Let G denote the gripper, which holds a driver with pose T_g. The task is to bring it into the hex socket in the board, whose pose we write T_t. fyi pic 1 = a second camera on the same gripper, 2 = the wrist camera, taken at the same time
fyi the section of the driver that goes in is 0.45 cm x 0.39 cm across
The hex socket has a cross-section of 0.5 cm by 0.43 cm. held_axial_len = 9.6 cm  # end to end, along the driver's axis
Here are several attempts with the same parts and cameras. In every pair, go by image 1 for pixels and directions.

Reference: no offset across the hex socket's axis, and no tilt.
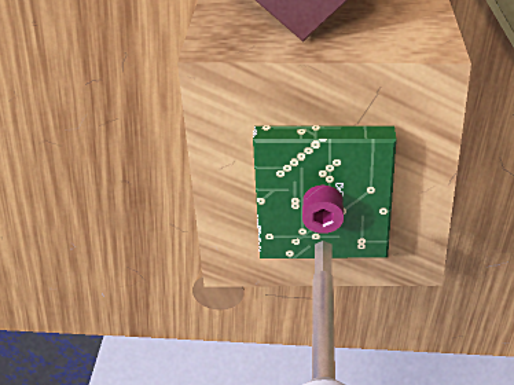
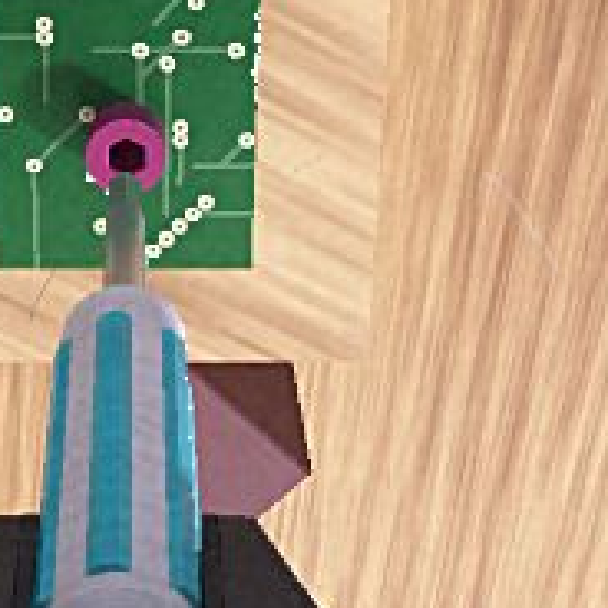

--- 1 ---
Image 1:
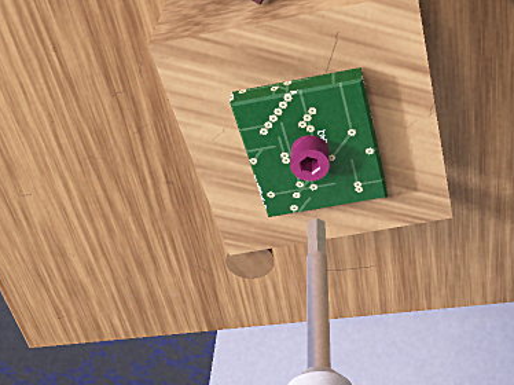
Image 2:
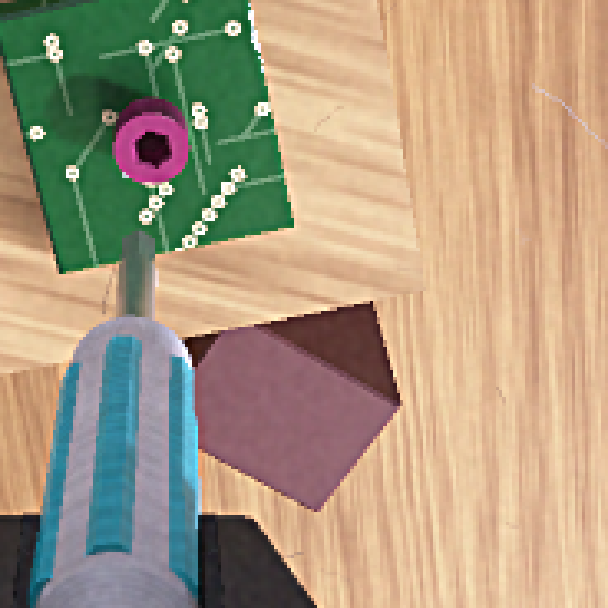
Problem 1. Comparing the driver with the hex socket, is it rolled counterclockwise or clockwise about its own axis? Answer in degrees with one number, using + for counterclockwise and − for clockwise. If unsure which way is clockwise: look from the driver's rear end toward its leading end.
-15

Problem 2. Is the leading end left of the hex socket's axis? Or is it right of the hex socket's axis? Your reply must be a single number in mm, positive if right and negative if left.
1.8

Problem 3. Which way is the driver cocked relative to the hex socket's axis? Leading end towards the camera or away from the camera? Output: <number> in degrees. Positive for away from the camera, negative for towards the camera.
-6

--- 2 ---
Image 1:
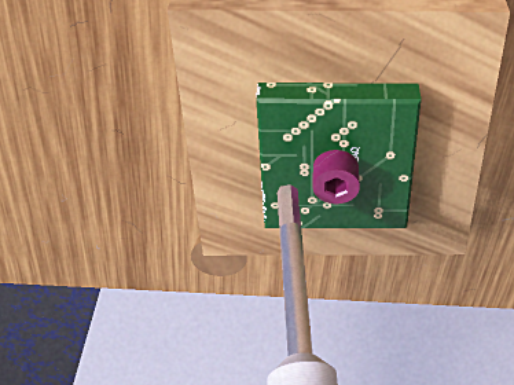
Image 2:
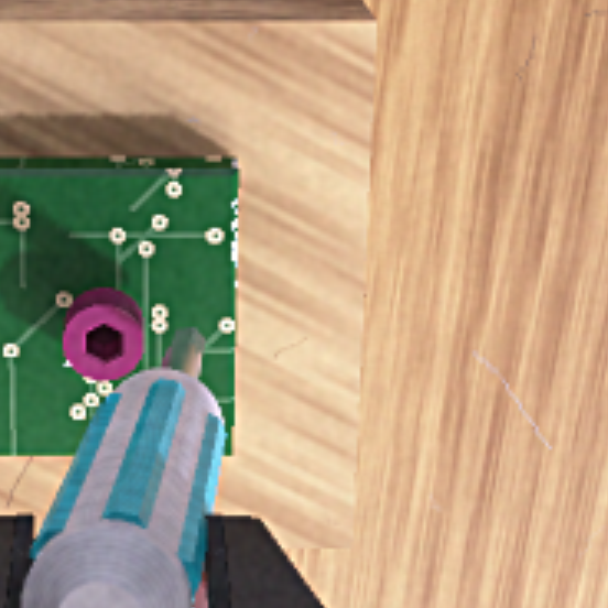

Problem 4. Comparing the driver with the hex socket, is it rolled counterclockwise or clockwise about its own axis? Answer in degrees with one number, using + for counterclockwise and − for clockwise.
-18

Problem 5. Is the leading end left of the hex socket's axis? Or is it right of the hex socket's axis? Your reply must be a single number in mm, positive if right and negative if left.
-10.5

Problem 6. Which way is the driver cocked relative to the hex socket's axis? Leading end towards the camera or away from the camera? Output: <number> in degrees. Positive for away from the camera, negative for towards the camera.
-9

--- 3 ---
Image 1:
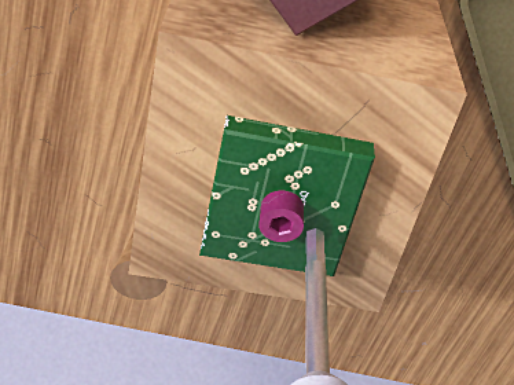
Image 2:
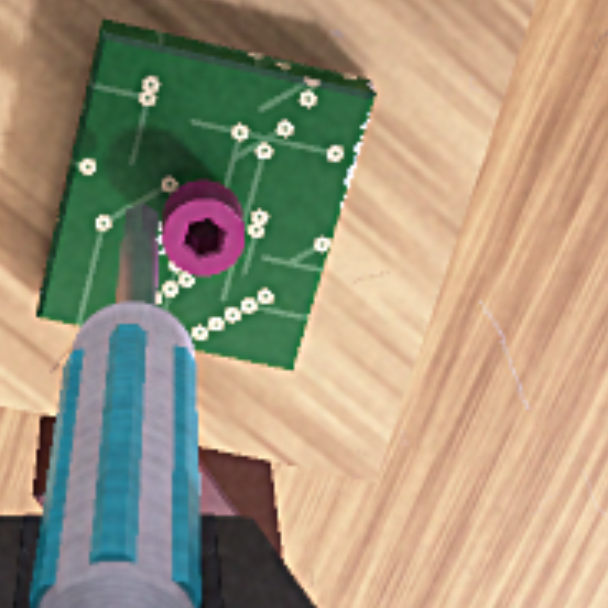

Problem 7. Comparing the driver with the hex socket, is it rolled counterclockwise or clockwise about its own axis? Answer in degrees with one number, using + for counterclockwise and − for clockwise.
8

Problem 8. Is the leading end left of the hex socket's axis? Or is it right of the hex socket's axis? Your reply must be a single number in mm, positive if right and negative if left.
7.7

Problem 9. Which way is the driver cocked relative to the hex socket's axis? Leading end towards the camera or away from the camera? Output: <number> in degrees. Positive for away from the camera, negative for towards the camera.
-2

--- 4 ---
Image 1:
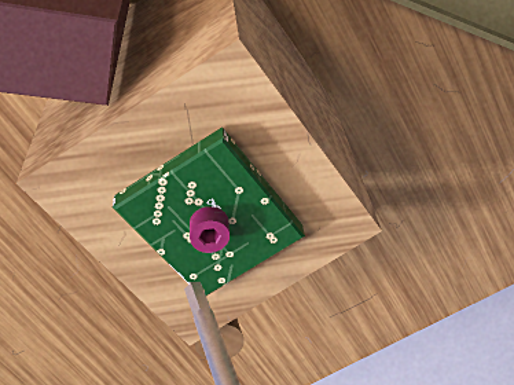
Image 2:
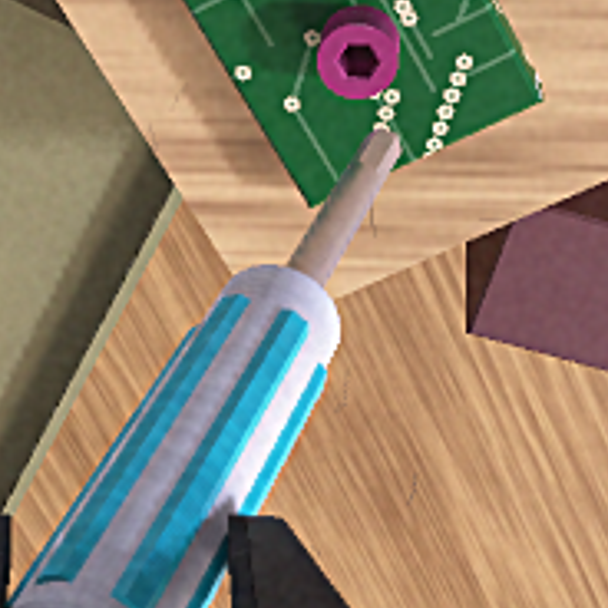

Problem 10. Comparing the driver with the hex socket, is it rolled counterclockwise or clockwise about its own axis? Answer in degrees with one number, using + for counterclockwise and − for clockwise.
-16

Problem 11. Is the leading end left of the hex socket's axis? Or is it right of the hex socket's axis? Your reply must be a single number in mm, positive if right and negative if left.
-4.2

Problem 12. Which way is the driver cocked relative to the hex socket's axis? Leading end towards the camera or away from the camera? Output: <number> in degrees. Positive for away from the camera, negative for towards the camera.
1

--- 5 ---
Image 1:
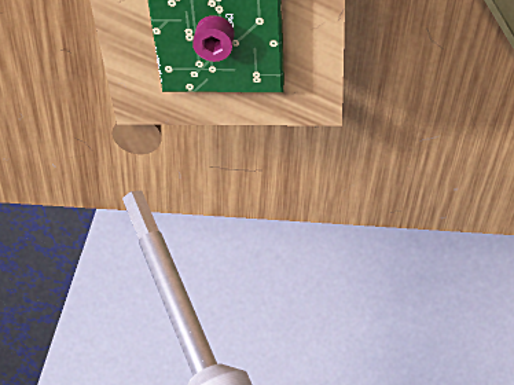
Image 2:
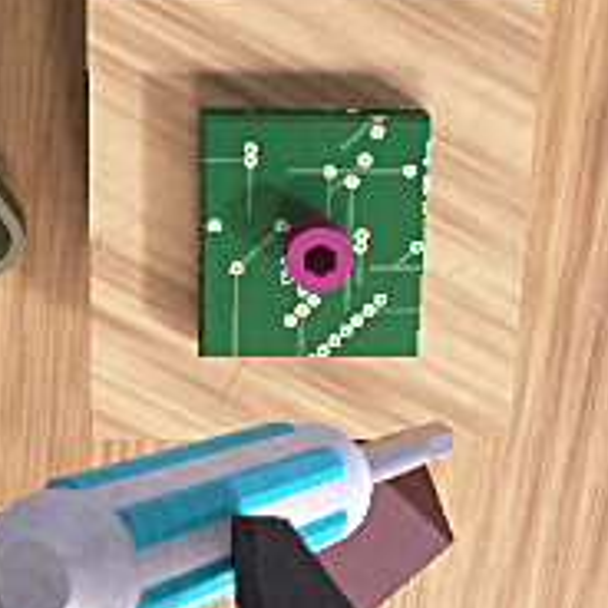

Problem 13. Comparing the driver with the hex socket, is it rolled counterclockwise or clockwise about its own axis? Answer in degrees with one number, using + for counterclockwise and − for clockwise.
1

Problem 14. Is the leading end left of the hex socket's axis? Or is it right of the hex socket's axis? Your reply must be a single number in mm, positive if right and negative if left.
-8.7

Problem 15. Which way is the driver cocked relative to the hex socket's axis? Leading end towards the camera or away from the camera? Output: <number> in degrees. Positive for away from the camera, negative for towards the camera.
-8
